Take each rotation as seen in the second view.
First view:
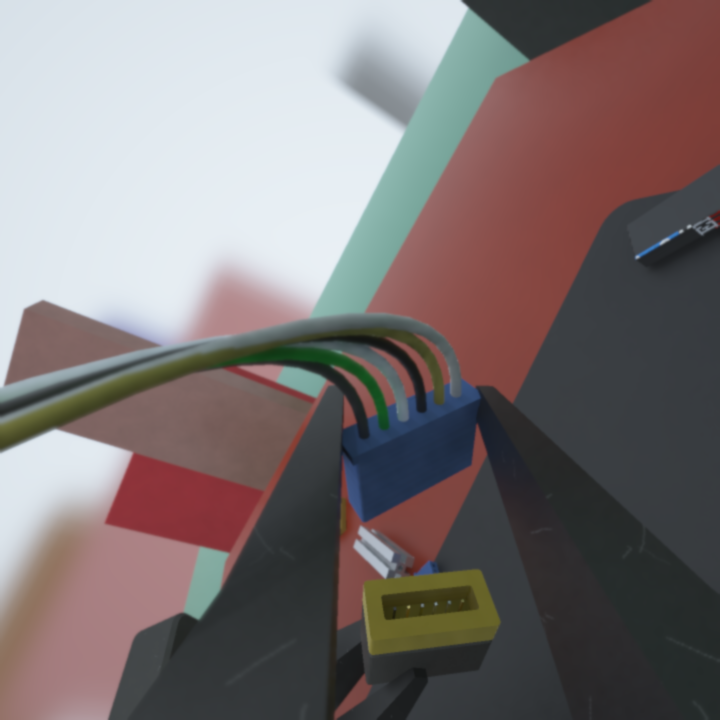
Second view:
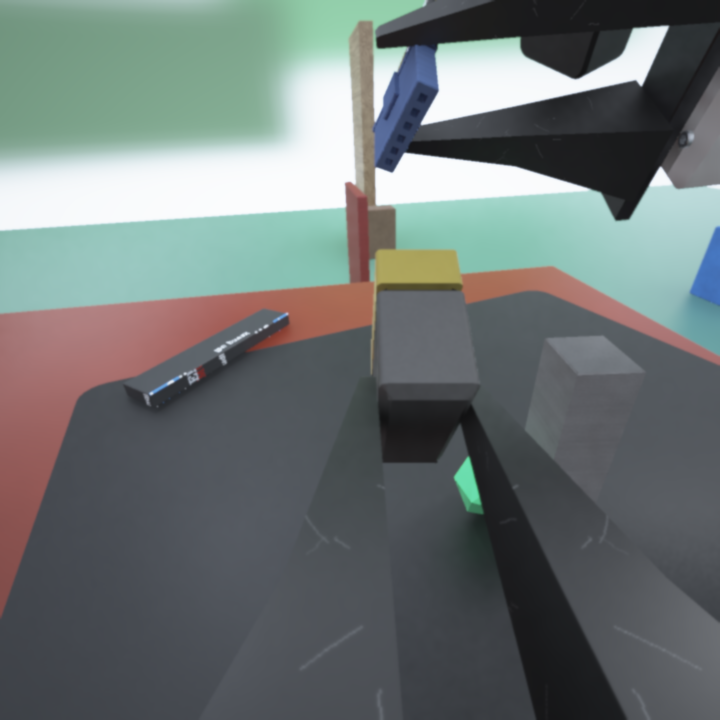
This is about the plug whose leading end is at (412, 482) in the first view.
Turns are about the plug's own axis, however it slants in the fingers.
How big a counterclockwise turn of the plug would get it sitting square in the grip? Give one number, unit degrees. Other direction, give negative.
28
